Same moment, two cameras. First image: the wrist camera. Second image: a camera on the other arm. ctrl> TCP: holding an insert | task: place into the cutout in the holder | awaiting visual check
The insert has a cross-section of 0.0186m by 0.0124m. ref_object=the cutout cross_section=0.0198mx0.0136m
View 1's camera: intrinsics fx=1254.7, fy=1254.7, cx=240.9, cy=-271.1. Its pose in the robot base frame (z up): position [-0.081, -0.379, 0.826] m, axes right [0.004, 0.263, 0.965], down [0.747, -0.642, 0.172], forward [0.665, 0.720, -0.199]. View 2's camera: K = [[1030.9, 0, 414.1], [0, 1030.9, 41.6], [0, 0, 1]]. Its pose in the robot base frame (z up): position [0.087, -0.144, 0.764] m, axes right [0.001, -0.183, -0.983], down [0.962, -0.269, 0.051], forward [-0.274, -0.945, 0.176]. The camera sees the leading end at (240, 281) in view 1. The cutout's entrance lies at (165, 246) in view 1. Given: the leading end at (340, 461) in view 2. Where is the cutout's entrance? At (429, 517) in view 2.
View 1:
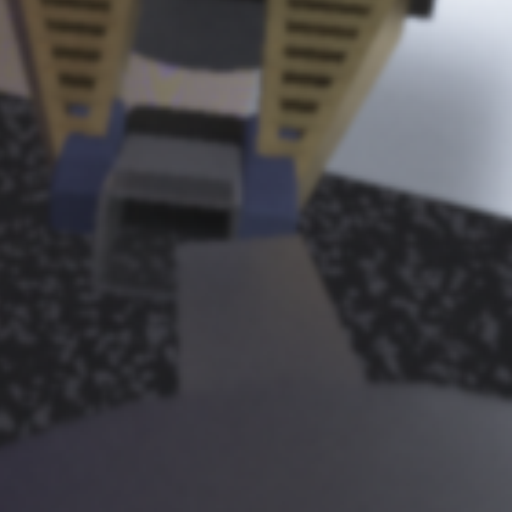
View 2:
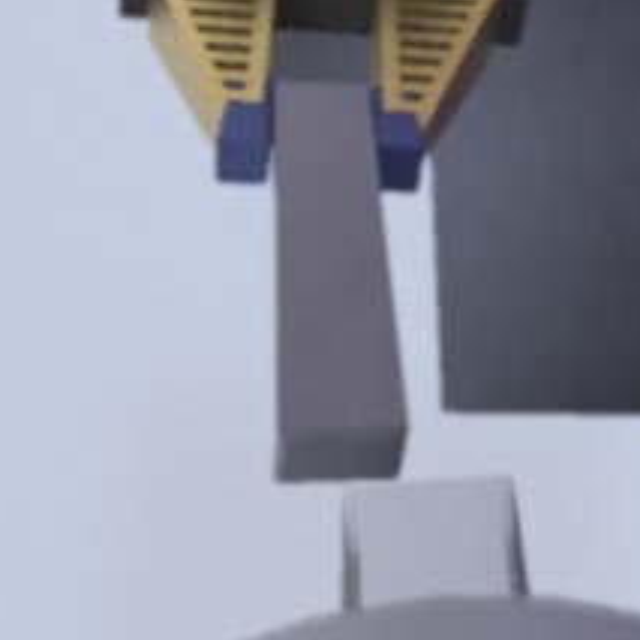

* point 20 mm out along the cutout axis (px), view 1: (155, 291)
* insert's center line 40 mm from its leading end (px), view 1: (260, 373)
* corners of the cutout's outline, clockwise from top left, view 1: (107, 195), (232, 209), (223, 298), (97, 283)
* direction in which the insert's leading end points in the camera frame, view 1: [-0.06, 0.16, 0.98]
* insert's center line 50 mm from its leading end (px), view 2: (325, 211)
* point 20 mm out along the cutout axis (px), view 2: (421, 396)
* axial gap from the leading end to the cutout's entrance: 10.2 mm
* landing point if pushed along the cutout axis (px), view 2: (340, 527)
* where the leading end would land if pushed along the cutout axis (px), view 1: (241, 259)

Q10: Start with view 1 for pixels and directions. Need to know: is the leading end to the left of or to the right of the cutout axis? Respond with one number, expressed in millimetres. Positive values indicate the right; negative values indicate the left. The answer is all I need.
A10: 12.1

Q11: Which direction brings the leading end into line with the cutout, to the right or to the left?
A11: left

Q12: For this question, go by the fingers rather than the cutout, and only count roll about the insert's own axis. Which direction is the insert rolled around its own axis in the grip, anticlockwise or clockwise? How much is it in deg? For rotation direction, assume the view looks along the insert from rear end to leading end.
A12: 0°

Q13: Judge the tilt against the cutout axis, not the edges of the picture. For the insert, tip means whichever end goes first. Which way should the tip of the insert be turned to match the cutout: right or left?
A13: Right

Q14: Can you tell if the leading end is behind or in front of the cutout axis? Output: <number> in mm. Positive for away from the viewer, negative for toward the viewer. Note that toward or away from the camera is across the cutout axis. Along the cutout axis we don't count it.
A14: 0.4

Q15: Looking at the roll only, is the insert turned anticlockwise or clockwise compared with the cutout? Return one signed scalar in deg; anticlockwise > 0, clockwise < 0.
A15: 10

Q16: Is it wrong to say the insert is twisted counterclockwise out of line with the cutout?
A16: No

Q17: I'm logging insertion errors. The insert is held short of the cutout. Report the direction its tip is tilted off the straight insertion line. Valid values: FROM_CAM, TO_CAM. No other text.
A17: FROM_CAM

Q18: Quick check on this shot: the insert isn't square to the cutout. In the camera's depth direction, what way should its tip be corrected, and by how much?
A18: Toward the camera, 4°

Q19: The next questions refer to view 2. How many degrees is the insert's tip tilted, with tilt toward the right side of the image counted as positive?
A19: 4°
